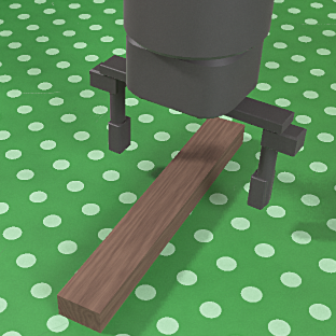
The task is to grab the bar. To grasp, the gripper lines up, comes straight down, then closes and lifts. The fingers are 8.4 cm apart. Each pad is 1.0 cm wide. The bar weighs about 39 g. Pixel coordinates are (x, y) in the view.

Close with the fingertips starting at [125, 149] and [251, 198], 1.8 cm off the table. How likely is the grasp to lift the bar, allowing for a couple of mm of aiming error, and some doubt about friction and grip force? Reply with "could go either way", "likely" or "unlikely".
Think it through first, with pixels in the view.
Way in: clear.
Between the pads: nothing. They close 0.4 cm short of it.
Answer: unlikely
